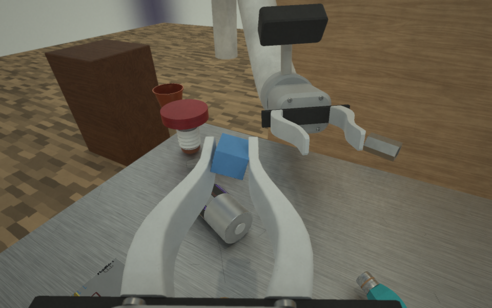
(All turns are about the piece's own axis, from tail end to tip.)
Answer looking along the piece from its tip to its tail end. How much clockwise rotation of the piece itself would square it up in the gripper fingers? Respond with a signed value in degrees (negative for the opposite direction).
15.9
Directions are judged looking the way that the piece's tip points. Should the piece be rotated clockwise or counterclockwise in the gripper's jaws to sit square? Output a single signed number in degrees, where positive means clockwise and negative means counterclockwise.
-15.9
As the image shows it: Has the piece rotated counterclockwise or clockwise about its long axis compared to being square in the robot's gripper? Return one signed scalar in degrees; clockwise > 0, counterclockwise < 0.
15.9
